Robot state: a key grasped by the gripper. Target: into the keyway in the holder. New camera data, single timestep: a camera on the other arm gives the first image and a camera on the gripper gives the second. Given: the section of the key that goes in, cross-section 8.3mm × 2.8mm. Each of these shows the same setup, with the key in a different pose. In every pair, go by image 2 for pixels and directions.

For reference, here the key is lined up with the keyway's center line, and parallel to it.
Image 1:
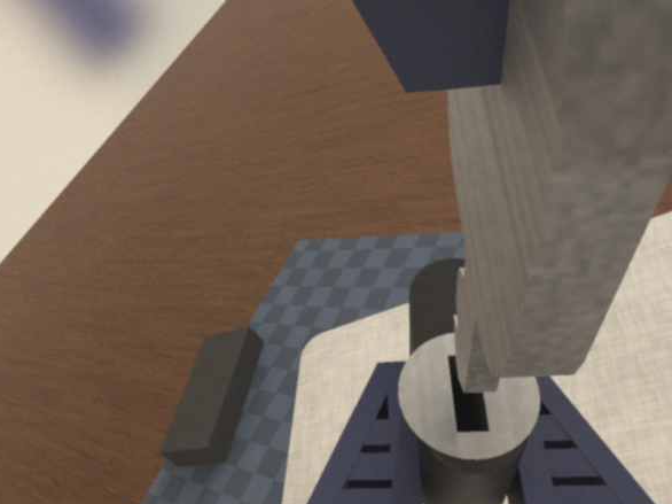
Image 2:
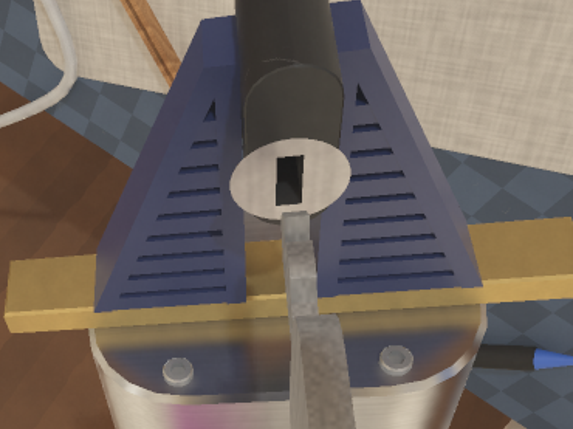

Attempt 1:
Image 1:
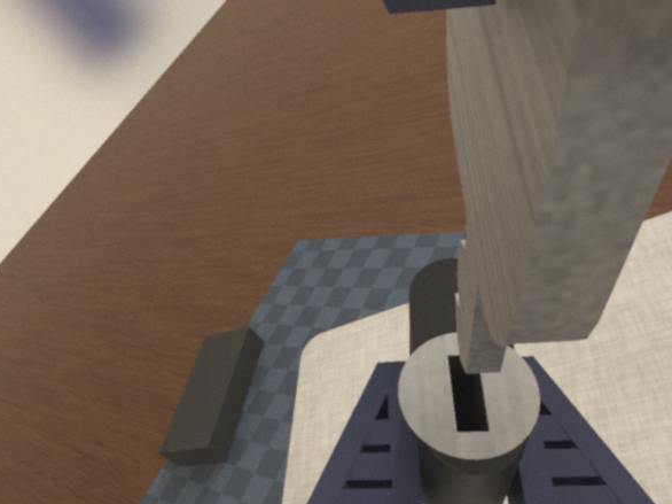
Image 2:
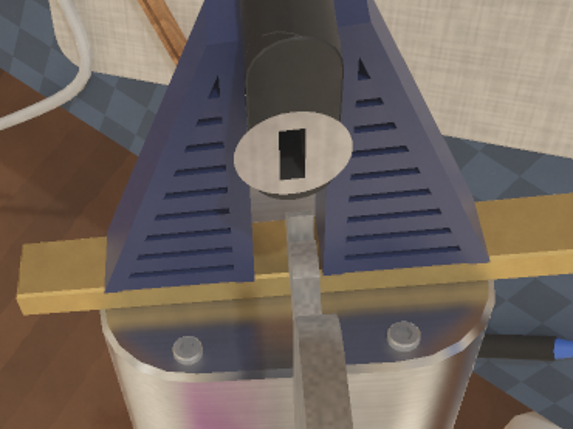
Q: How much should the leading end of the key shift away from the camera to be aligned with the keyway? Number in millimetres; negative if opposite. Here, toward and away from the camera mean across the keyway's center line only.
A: 0
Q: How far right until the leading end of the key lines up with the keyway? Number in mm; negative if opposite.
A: 0
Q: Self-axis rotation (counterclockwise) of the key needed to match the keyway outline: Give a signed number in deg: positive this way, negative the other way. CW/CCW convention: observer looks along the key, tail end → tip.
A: 0

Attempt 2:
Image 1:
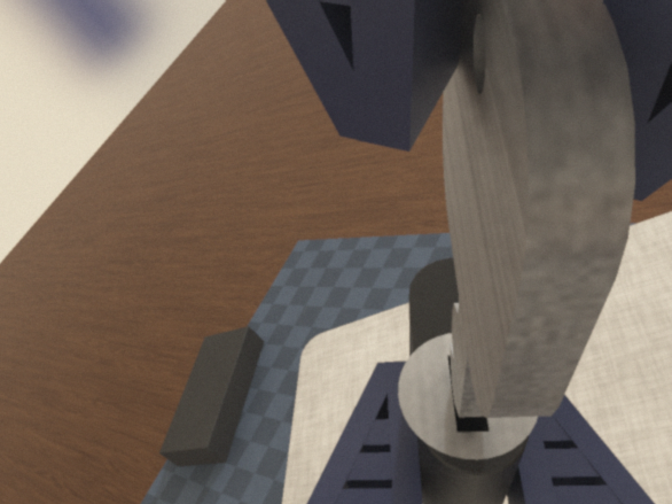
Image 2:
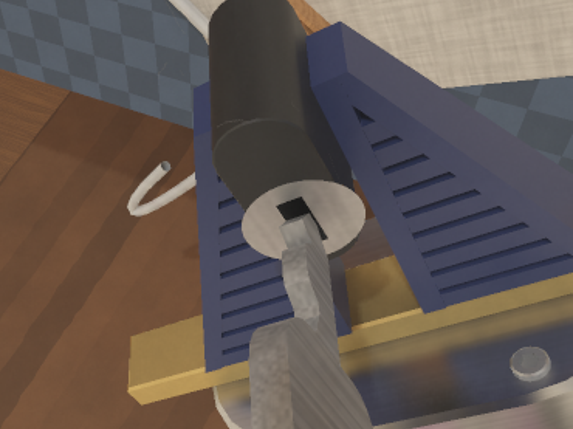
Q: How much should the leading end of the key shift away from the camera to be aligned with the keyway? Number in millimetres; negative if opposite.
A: 0
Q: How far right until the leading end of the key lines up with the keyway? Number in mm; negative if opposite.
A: 0
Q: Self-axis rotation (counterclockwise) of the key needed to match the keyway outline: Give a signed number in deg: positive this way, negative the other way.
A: 0

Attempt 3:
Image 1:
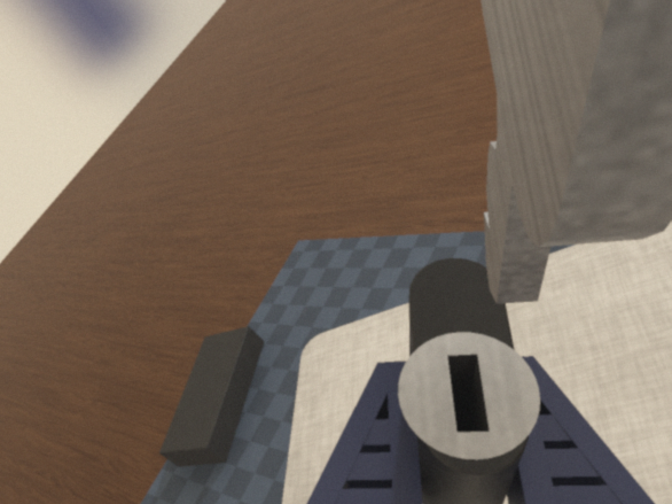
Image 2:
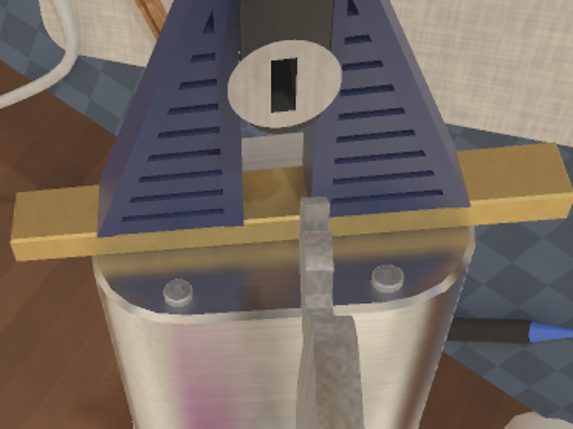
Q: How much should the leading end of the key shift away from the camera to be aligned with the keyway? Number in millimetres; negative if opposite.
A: 0
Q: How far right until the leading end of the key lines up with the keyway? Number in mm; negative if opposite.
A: -2
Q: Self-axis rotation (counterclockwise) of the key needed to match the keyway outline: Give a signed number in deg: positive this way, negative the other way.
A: 1

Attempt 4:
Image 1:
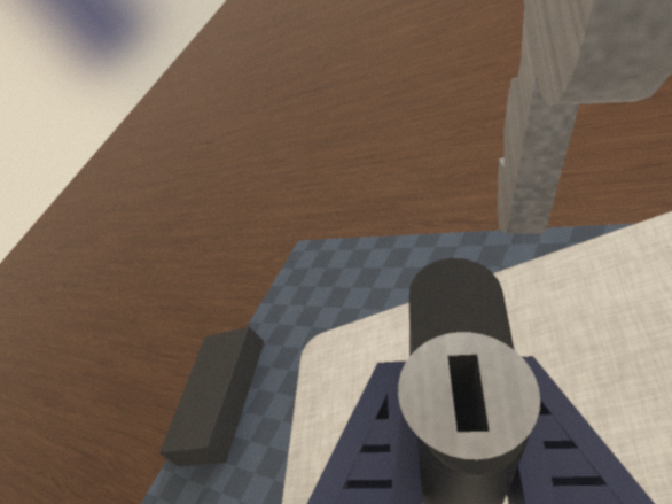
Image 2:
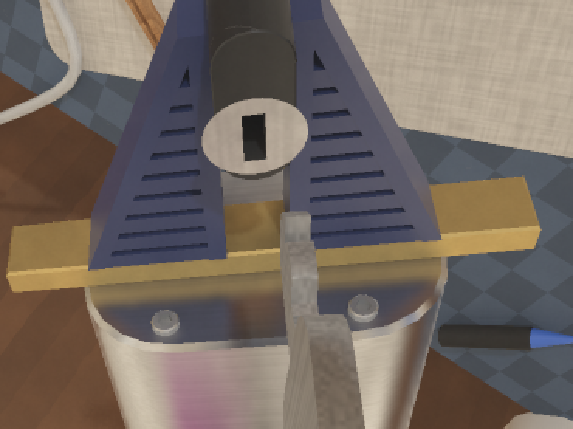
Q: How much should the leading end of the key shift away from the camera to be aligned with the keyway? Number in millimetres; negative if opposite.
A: 6
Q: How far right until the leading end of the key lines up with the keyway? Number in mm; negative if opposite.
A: -4
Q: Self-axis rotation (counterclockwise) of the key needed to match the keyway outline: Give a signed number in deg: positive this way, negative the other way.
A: 5
